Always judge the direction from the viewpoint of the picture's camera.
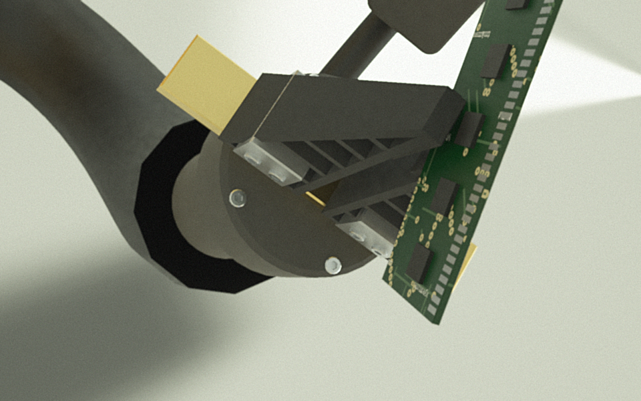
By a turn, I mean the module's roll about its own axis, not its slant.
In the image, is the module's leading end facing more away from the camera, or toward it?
toward

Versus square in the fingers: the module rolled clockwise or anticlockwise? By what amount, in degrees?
17 degrees anticlockwise
